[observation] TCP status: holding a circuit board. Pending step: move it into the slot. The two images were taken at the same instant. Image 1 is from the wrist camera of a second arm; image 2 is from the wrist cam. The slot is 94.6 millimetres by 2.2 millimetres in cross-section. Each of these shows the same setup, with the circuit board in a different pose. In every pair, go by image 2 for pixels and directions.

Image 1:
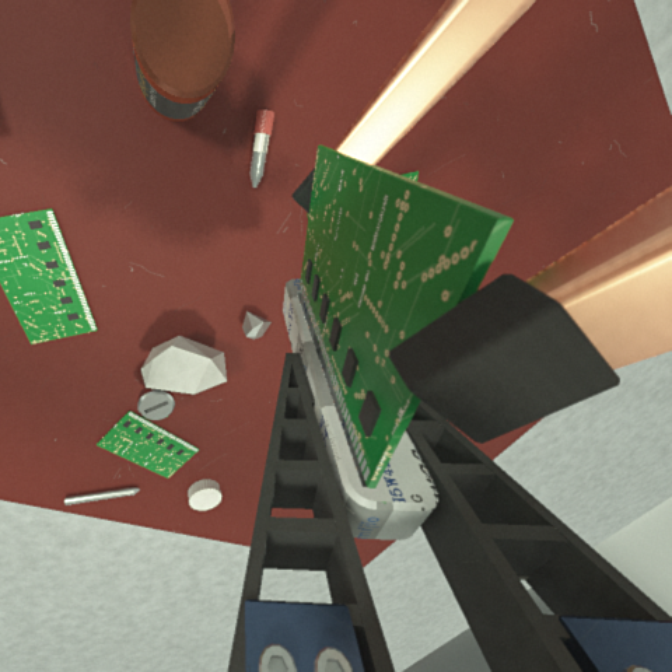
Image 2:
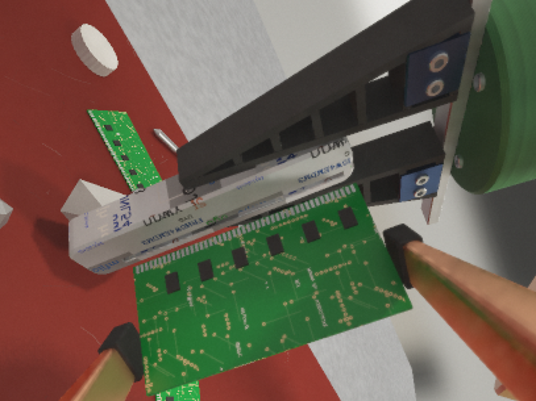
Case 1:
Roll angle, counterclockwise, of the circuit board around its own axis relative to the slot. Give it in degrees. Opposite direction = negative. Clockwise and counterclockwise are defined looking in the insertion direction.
-1

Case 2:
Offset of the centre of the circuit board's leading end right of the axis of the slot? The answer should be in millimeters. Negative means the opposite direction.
3.8

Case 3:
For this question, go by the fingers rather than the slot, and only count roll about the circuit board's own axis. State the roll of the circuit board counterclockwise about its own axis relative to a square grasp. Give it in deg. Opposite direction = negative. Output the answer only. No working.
0

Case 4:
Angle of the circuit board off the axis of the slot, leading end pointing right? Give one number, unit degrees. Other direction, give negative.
0
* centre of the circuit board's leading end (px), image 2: (240, 227)
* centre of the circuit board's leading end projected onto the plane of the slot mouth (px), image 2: (238, 217)

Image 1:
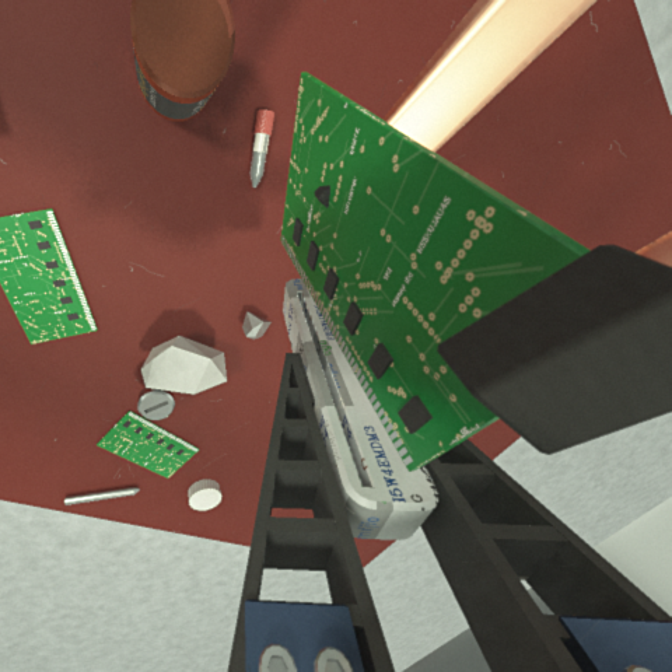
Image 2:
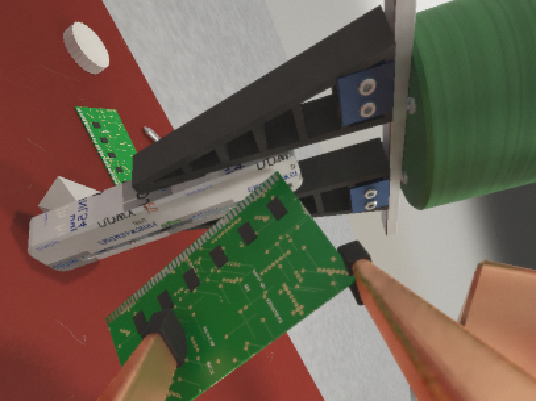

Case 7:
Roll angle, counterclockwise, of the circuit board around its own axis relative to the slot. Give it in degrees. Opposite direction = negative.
13

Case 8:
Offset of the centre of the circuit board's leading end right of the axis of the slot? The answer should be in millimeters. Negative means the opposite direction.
-0.1

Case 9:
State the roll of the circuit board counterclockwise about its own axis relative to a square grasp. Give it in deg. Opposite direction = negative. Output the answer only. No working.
13

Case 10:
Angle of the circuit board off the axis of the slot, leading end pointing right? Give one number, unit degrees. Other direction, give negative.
-14
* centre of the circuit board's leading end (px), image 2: (186, 249)
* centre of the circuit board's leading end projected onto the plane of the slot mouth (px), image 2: (182, 223)

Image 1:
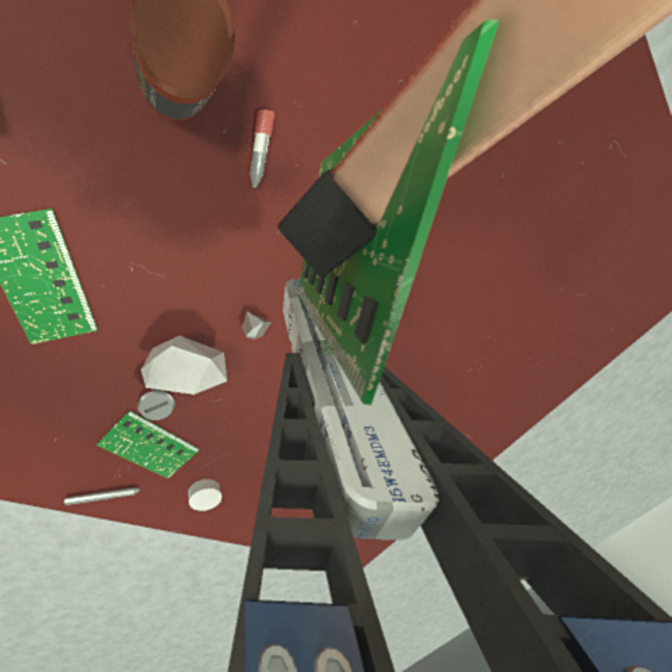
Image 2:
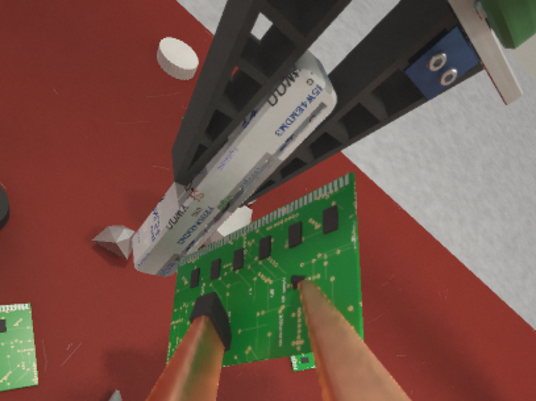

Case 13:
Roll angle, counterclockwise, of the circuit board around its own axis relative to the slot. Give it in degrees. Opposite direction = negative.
-4

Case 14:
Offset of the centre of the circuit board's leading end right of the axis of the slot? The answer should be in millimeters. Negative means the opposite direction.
2.1

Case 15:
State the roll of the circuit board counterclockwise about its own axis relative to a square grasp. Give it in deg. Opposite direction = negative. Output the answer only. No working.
29

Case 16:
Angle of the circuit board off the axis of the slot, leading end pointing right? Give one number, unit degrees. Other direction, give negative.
15
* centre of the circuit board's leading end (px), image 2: (248, 225)
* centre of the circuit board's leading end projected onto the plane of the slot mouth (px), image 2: (242, 200)

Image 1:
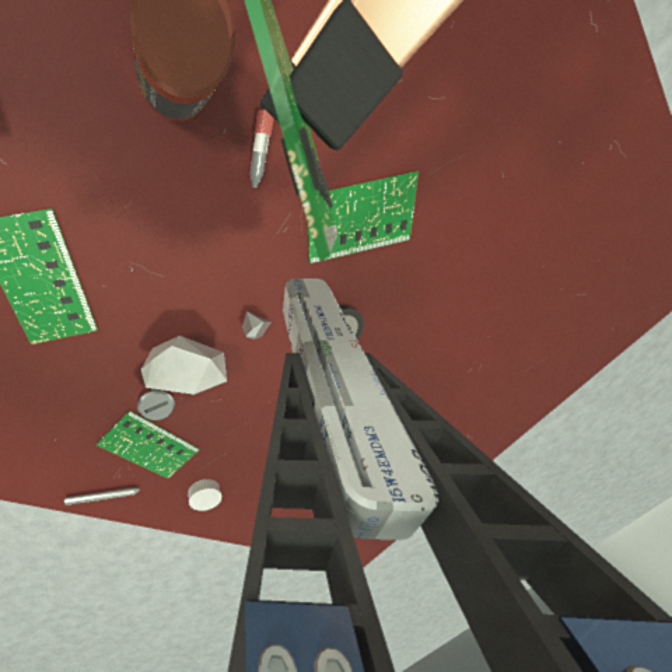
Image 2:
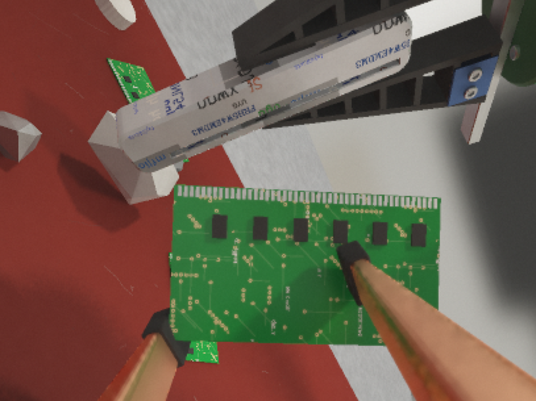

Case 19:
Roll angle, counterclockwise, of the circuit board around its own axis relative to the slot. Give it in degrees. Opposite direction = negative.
-15

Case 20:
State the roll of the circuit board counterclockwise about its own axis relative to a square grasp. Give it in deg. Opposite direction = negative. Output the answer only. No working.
-11

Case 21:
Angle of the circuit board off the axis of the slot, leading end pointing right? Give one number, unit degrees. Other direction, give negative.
22
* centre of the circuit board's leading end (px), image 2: (310, 191)
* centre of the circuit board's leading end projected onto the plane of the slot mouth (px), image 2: (281, 117)
